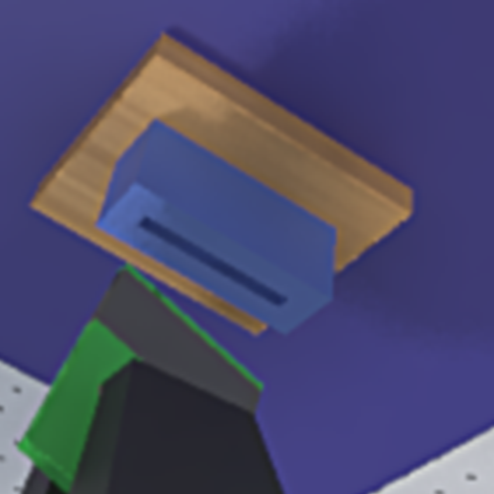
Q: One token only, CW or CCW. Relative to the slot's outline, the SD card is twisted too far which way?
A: CW

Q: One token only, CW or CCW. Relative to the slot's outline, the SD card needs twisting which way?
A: CCW

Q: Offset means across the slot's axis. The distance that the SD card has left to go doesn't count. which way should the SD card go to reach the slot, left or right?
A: right

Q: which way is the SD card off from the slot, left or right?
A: left

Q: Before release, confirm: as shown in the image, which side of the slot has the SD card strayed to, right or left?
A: Left

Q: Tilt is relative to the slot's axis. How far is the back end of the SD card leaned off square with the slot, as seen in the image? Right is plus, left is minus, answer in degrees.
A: -8°

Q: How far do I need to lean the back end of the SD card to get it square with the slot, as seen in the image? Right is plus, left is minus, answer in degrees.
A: 8°

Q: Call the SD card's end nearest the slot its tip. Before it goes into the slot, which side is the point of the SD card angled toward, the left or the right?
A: It's angled toward the right.

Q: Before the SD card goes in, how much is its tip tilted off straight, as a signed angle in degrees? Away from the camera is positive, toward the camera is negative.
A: +12°

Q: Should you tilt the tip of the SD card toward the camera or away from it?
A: toward

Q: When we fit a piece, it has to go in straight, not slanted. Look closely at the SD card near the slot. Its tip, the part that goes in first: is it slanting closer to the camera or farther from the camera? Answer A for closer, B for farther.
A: B
